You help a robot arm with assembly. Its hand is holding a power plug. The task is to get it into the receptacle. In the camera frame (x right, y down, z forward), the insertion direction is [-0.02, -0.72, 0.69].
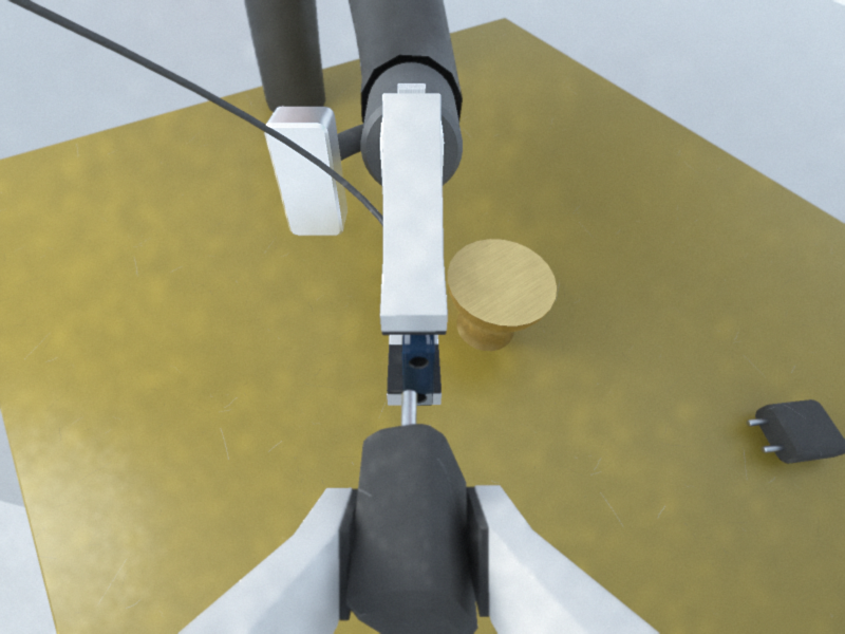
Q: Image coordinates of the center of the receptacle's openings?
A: (418, 381)
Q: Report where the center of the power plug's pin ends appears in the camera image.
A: (418, 411)
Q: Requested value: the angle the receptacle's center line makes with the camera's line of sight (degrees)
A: 55°
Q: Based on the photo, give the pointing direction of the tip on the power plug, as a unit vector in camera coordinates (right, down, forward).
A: [0.00, -0.69, 0.72]
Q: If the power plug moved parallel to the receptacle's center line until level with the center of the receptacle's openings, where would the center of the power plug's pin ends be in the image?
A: (417, 390)
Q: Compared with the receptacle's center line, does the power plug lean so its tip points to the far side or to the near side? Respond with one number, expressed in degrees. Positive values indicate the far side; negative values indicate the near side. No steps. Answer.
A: 2
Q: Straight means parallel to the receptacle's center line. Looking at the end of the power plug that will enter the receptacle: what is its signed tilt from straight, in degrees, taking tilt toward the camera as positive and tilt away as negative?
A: -2°
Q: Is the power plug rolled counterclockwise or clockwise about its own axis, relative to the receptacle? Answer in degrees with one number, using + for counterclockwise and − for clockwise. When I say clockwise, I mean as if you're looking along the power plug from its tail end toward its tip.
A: 16
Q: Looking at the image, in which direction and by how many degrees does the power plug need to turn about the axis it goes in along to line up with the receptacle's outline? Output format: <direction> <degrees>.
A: clockwise 16
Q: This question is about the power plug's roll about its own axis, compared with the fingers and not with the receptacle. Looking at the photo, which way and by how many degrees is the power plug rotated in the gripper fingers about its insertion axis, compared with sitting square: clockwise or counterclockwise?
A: counterclockwise, 16°
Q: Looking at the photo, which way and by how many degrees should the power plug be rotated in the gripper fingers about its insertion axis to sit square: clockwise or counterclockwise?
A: clockwise, 16°
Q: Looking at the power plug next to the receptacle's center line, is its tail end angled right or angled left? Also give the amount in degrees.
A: Left, 1°
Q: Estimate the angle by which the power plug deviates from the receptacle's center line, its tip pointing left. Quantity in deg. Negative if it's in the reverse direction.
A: -1
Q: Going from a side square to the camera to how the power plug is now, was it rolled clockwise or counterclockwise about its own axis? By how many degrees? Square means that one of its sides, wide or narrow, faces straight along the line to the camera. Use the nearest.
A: Counterclockwise, 16°
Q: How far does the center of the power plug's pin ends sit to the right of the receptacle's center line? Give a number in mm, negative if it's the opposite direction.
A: -0.2
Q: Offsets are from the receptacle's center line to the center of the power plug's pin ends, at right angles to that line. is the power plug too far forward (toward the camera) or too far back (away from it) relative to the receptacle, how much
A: too far back, 5.2 mm
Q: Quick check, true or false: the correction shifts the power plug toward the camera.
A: True
